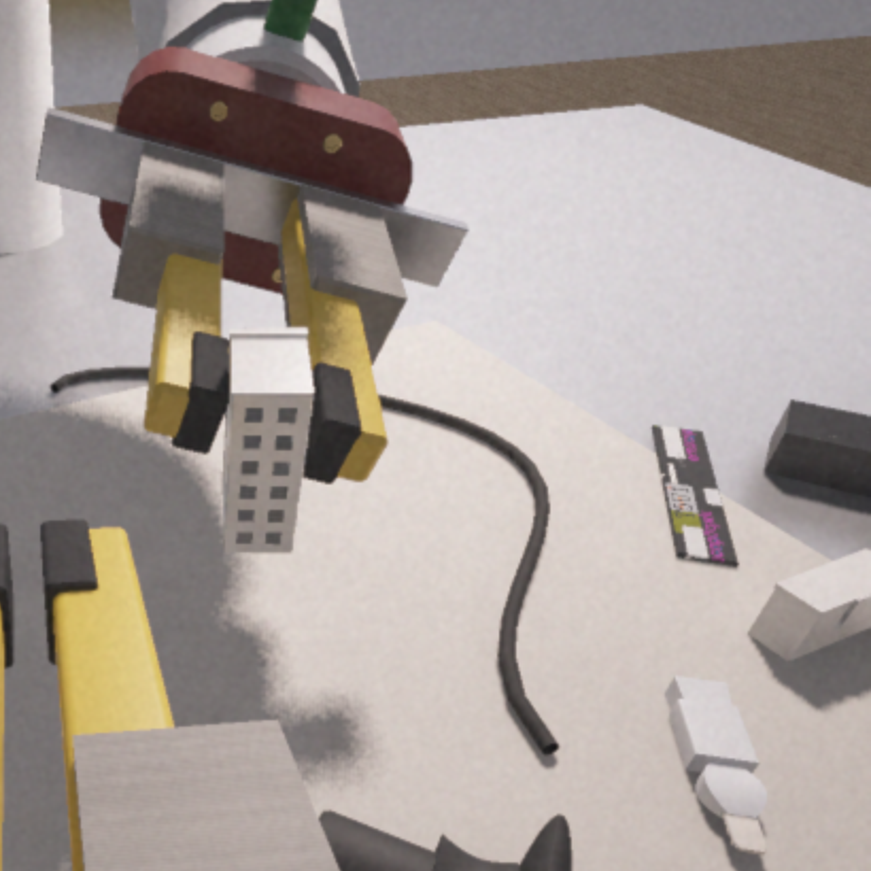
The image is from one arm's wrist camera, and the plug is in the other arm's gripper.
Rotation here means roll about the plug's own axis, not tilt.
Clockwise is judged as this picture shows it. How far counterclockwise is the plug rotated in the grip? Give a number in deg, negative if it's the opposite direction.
16
